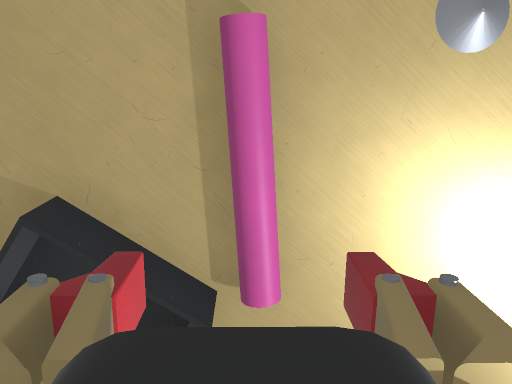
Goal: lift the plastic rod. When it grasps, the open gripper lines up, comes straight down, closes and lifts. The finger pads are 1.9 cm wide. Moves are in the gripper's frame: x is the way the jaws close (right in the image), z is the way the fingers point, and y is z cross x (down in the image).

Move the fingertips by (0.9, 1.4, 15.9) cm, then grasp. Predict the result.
It's held firmly, and lifts cleanly.
